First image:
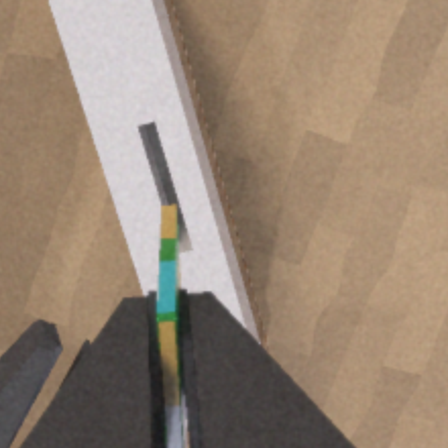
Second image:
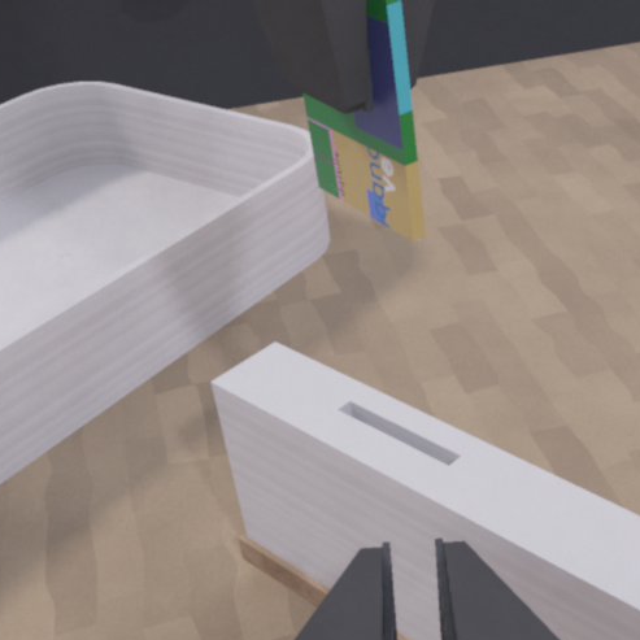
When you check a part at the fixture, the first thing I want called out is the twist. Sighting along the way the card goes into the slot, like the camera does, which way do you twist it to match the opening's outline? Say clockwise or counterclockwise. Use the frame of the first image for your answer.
counterclockwise

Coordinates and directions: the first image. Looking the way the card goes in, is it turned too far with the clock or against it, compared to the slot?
With it

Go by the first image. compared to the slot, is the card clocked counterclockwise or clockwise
clockwise

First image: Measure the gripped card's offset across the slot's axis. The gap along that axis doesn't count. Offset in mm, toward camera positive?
2.2 mm

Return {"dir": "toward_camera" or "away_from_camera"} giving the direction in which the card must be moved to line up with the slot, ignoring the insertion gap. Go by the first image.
{"dir": "away_from_camera"}

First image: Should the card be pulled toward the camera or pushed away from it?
pushed

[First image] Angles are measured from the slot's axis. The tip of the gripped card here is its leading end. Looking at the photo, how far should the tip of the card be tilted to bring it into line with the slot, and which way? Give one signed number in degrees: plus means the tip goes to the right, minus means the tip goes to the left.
-2°
